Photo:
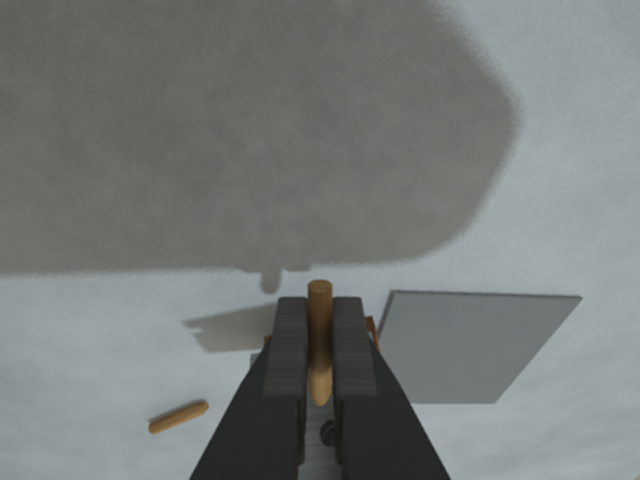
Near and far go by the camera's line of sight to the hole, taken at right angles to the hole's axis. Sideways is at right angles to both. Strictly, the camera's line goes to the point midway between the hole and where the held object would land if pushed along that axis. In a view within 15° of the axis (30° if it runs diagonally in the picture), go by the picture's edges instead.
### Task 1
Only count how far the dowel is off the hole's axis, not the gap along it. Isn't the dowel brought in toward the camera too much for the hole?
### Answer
No
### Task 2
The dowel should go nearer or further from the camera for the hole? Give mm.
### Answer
Nearer, 5 mm.
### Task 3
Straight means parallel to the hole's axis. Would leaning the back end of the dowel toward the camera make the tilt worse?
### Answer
No
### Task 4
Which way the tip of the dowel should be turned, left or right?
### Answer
It should be turned to the right.
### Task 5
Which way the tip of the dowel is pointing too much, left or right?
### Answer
It points too much to the left.
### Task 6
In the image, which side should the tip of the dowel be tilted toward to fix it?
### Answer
Right
